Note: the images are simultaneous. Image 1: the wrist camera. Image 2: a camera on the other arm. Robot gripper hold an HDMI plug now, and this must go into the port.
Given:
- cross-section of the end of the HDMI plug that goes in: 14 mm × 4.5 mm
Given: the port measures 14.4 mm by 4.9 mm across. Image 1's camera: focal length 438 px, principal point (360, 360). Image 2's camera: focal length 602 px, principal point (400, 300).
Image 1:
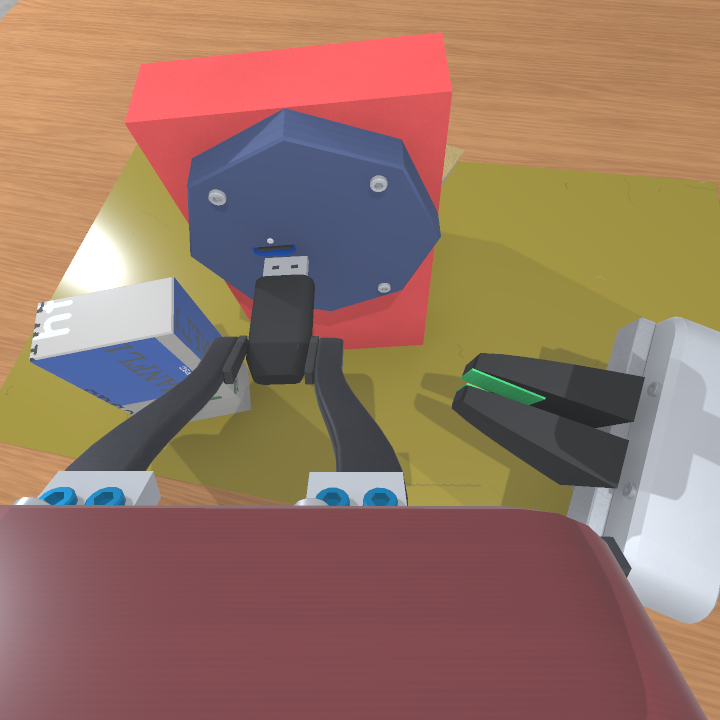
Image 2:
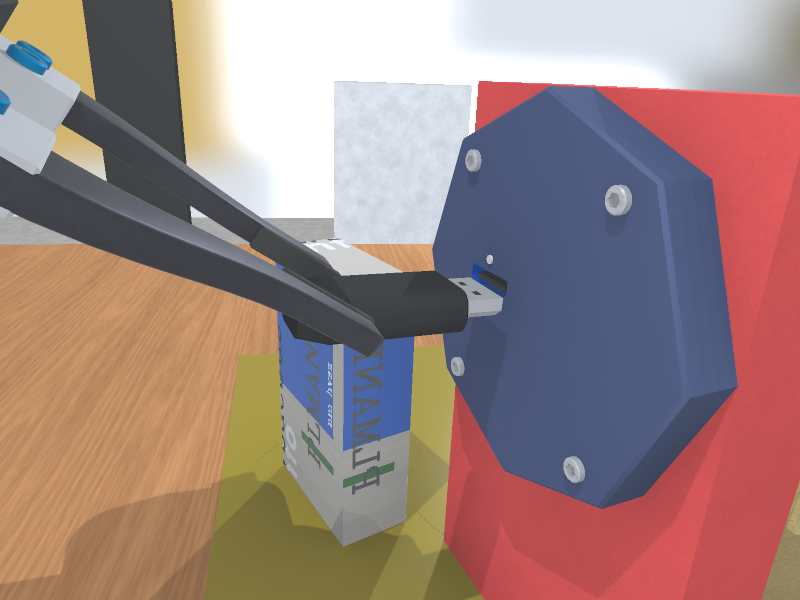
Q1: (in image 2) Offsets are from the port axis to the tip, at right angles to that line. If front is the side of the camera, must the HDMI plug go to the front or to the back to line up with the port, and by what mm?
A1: To the back, 3.1 mm.

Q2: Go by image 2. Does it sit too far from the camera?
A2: No.

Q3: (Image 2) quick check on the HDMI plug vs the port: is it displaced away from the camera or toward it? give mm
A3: toward the camera, 3.1 mm

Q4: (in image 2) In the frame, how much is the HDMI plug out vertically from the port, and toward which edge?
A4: 3.2 mm, toward the bottom edge

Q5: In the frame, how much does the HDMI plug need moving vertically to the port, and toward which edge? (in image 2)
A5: 3.2 mm, toward the top edge

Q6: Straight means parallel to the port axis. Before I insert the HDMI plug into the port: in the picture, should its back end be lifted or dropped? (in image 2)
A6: Dropped

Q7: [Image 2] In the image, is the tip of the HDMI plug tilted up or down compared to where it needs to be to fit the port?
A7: down
